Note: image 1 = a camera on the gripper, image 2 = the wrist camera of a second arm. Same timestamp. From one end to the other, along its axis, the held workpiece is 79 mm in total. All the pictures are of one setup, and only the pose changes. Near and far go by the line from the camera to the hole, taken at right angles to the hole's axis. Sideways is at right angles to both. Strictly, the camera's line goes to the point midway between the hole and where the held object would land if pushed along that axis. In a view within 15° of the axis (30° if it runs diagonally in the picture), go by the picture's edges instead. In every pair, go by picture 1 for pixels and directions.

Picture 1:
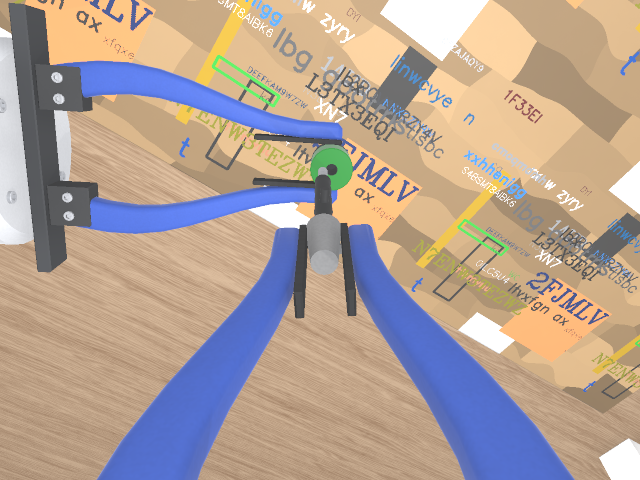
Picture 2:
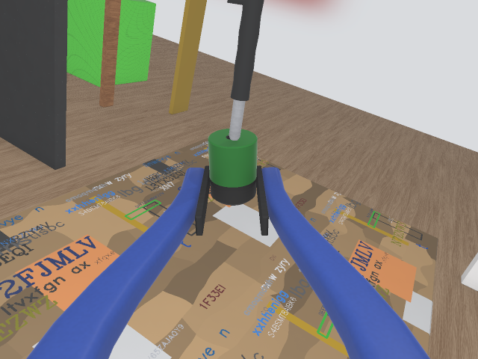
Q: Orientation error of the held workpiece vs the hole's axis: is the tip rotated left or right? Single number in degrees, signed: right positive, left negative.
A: 0
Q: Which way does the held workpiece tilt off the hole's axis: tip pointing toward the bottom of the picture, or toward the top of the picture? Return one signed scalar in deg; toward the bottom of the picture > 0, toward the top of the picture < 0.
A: -8
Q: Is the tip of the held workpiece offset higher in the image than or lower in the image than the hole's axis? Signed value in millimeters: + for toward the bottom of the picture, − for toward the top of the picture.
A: 0.2
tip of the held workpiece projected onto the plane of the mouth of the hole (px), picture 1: (322, 170)

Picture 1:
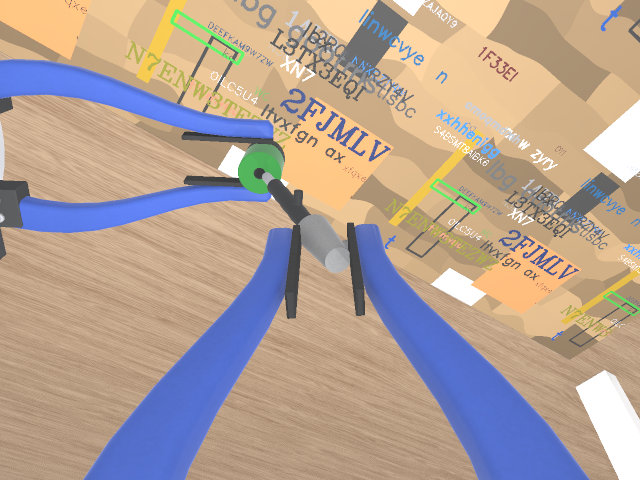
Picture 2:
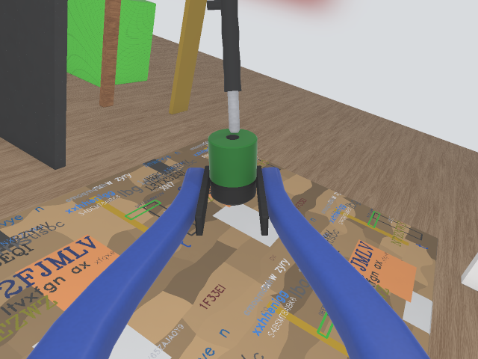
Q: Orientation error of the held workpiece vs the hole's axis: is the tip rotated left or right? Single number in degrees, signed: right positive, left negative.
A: -18
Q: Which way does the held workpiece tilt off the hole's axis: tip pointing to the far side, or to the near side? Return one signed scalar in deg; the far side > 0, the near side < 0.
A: 8
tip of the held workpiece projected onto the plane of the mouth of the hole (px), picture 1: (266, 175)

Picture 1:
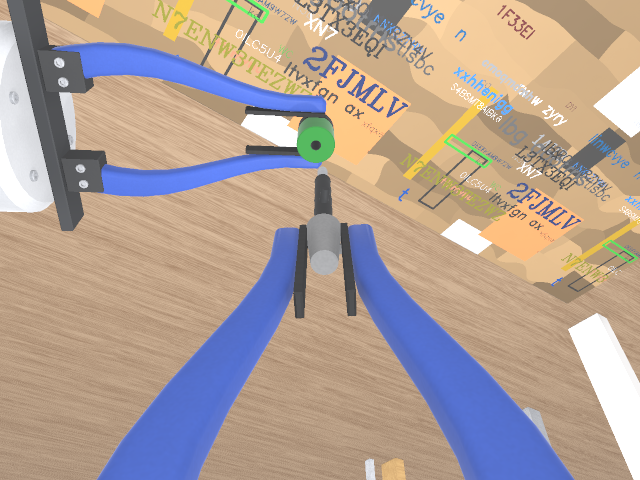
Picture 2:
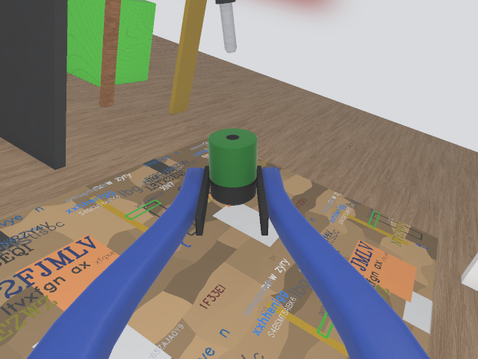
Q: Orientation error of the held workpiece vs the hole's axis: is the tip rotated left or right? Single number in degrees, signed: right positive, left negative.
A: 0
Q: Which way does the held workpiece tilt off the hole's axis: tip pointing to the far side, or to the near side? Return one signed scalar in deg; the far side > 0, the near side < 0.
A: 6
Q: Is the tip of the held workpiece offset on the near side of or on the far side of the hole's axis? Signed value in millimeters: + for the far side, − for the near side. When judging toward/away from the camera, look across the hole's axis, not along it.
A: 0.0
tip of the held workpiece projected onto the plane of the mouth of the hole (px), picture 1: (321, 145)
